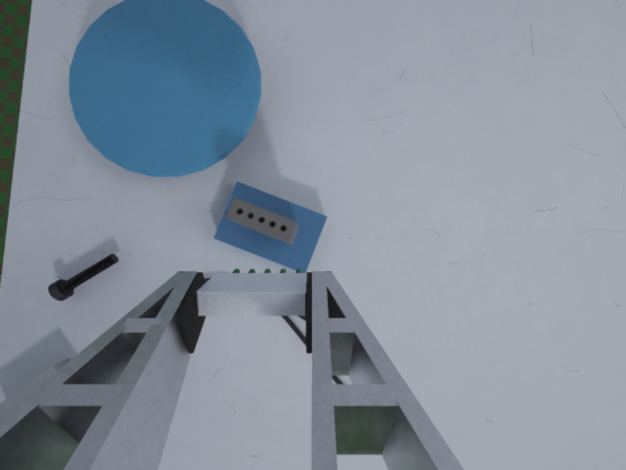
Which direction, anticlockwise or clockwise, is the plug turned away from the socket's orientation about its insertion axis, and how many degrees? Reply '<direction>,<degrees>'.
anticlockwise,21
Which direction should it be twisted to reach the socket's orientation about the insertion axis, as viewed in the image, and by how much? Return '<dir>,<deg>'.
clockwise,21
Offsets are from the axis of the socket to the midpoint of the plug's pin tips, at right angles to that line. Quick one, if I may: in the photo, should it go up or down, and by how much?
Up, 20.5 mm
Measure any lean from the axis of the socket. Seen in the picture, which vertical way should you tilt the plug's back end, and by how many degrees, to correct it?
Up, 13°
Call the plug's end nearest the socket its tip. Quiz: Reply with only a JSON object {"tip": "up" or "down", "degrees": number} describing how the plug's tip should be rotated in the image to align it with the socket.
{"tip": "down", "degrees": 13}
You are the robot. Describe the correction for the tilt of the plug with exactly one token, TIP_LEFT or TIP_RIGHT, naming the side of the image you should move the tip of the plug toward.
TIP_LEFT
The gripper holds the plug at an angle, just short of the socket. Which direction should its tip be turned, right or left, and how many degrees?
Left, 2 degrees
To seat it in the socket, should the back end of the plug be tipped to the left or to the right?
right
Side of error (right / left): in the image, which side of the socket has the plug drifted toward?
Right
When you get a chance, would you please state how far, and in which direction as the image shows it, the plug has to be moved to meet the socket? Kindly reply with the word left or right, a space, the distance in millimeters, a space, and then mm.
left 6.6 mm
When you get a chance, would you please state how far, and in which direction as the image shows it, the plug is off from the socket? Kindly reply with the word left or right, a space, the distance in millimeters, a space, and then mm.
right 6.6 mm
